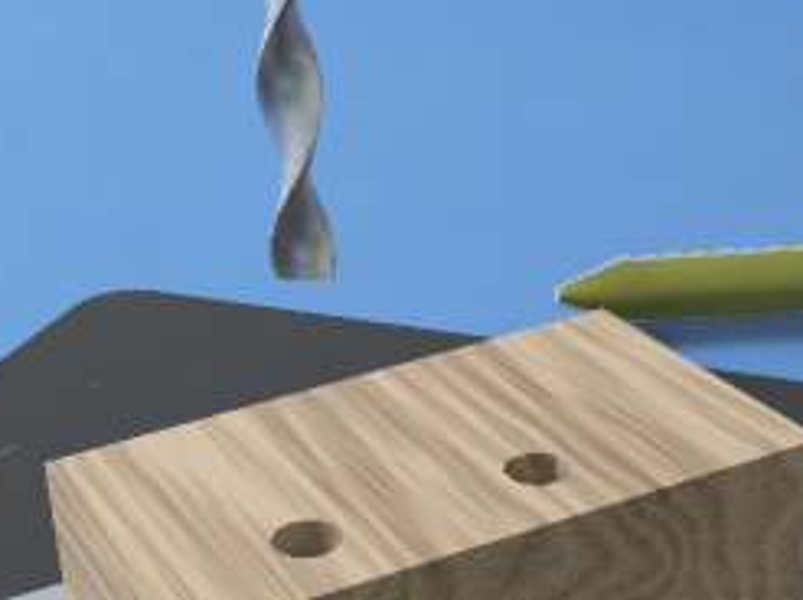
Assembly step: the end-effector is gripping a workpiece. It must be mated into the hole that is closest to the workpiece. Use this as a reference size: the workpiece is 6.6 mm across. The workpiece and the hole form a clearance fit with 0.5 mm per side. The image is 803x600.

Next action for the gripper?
Tilt the workpiece's tail end 7° toward the viewer, pivoting on its lower end. Shift the workpiece 1.8 mm to the left and 3.1 mm toward the viewer. Then slide it straight in.
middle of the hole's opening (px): x=307, y=538
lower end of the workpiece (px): x=304, y=276
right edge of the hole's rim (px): x=342, y=536
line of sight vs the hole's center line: 58°
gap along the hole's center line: 28.9 mm
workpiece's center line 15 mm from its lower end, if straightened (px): x=293, y=133
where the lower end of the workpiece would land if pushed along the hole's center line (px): x=322, y=522
